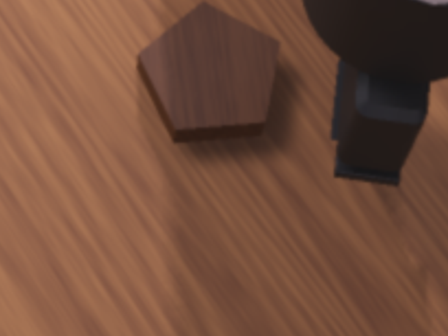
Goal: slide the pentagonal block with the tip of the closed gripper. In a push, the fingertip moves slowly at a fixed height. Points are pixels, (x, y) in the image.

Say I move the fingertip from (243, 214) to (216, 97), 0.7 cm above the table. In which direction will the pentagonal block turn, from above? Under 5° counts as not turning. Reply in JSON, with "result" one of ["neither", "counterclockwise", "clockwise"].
{"result": "neither"}
